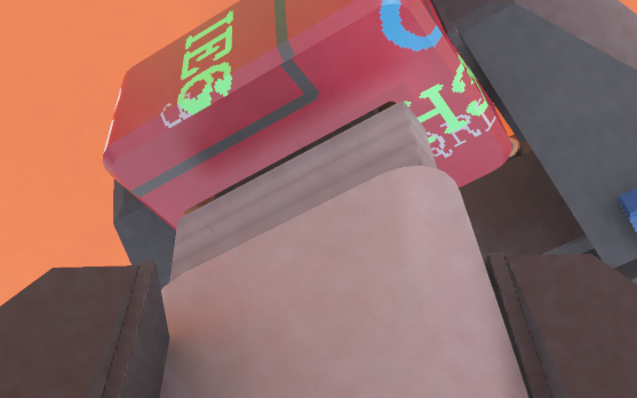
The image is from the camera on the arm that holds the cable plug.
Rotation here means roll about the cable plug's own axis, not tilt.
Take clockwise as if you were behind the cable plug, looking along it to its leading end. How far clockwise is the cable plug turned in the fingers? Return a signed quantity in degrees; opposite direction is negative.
-31

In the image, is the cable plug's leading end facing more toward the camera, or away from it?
Away

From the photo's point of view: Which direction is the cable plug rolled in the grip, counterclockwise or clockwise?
Counterclockwise

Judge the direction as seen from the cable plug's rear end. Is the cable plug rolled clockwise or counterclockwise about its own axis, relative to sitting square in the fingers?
Counterclockwise
